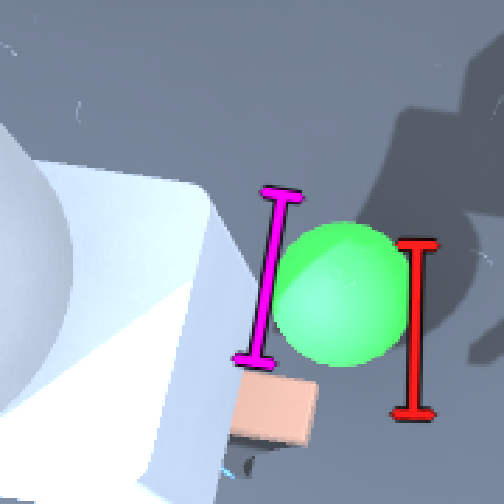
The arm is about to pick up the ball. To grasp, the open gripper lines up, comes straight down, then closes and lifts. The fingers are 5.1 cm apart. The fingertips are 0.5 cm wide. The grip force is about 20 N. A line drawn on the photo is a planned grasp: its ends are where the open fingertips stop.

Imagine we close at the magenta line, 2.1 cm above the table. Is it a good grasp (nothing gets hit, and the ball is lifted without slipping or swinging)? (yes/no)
no
